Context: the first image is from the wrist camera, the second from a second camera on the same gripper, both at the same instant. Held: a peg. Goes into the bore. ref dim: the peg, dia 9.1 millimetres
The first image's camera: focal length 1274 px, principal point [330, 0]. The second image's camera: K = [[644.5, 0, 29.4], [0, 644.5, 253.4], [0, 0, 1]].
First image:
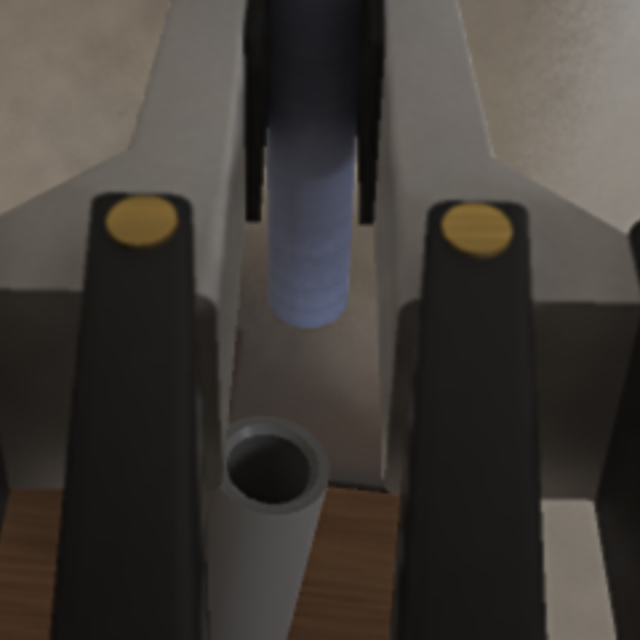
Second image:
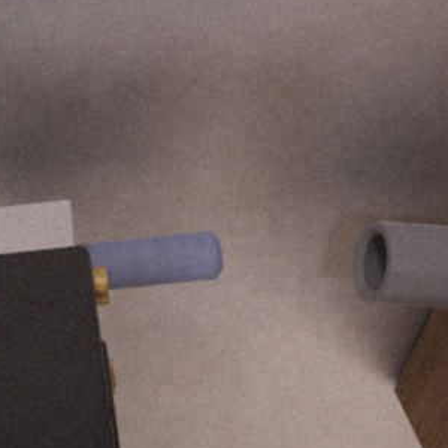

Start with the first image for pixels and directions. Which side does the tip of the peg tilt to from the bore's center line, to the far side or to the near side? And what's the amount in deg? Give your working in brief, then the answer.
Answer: If it were straight, the peg would be seen about 48° from end-on
It's seen about 42° from end-on
Its back end leans 48 - 42 = 6° to the near side, so its tip points to the far side
So: 6 deg to the far side

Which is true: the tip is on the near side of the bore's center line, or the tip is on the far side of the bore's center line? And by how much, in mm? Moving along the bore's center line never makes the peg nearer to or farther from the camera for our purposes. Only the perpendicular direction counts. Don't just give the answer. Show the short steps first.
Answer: The first image: tip at [307, 303], bore at [270, 463]
The second image: tip at [218, 254], bore at [370, 261]
Let g be the gap along the axis, d the offset away from the first image's camera, and s the offset to the right in the first image
s ≈ 0.1 mm
In the first image it looks 17.5 mm out along the axis: 0.66 g + 0.75 d = 17.5
In the second image it looks 25.1 mm out along the axis: 0.91 g + 0.3 d - 0.27 s = 25.1
Solving: g = 28.1 mm, d = -1.4 mm
So: 1.4 mm to the near side

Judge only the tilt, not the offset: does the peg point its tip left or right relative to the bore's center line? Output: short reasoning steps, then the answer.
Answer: Tip at [307, 303]
30 mm back along its center line: [312, 98]
If it were straight, that would be at [357, 86]
The difference has a component of 40.3 px left
At about 9.89 px/mm, that's 40.3 / 9.89 = 4.1 mm
Its back end leans asin(4.1 / 30) = 8° that way, so its tip points right
So: Right
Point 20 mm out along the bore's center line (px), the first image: [296, 347]
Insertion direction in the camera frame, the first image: [-0.18, 0.86, 0.48]
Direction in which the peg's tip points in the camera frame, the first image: [-0.03, 0.82, 0.57]
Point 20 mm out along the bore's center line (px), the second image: [260, 253]
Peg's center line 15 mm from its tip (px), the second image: [138, 262]
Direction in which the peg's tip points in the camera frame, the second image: [0.99, -0.10, -0.08]
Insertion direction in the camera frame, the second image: [1.00, 0.07, -0.07]
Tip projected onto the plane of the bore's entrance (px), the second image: [372, 265]
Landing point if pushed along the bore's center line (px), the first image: [269, 470]
